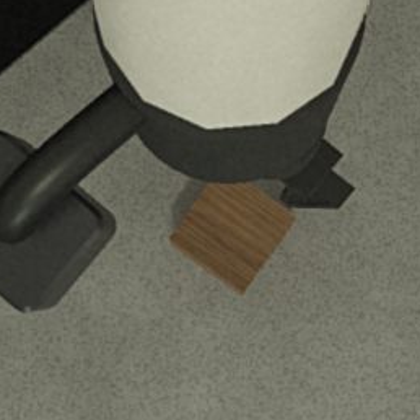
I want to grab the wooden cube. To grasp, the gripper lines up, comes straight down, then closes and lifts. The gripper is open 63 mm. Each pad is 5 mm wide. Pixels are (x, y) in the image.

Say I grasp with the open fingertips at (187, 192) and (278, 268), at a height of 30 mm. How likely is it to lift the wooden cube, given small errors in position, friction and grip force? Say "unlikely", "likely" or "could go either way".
likely
